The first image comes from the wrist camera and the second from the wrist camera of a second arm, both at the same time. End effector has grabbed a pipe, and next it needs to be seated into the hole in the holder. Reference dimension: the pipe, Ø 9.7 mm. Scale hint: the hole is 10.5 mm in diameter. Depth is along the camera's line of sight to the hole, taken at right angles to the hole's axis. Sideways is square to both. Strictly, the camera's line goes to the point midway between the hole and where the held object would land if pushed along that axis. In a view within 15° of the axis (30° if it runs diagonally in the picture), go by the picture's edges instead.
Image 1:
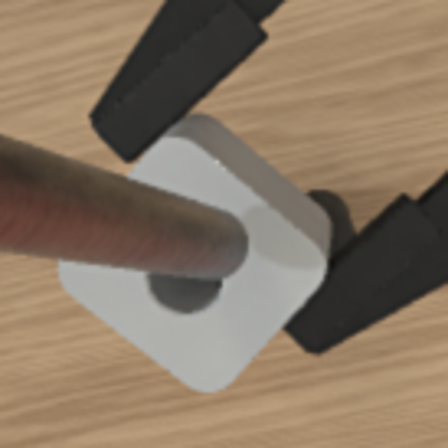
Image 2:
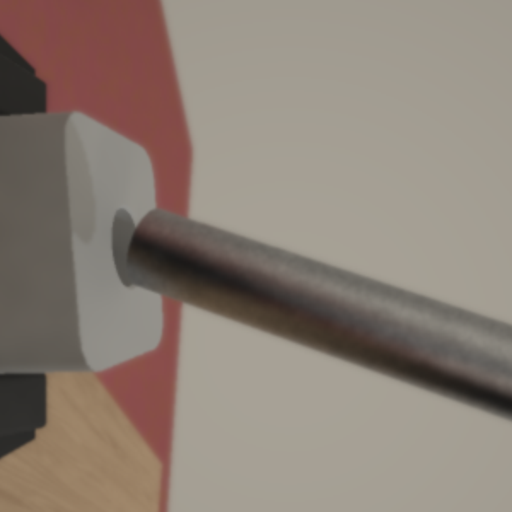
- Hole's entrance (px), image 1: (184, 279)
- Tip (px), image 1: (213, 244)
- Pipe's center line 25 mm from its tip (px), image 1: (144, 228)
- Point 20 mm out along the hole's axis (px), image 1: (158, 326)
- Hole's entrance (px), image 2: (128, 247)
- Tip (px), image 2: (149, 247)
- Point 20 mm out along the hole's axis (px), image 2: (275, 241)
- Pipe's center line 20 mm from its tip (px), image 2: (303, 301)
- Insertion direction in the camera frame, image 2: [-0.99, 0.02, 0.11]
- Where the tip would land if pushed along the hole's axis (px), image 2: (102, 249)
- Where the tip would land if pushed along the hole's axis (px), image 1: (219, 233)
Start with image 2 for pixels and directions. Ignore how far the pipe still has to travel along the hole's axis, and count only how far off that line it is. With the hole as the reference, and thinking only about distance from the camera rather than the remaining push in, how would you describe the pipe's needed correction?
Further from the camera
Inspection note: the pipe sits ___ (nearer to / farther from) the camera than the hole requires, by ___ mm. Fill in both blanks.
Nearer to, 8 mm
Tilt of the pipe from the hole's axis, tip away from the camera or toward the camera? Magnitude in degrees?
Away, 10 deg
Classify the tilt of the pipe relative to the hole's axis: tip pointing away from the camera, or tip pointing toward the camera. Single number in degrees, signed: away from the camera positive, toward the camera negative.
10
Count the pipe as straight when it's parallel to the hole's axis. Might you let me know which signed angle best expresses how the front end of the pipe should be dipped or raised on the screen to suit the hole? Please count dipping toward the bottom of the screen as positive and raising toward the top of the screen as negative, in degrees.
+19°
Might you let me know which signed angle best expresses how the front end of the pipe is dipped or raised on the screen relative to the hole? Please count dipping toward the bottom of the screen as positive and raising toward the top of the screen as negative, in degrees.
-19°
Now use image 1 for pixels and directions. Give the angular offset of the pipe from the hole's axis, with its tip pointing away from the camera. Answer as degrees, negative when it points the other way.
12
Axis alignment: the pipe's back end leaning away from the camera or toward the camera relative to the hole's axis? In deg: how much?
Toward, 12 deg
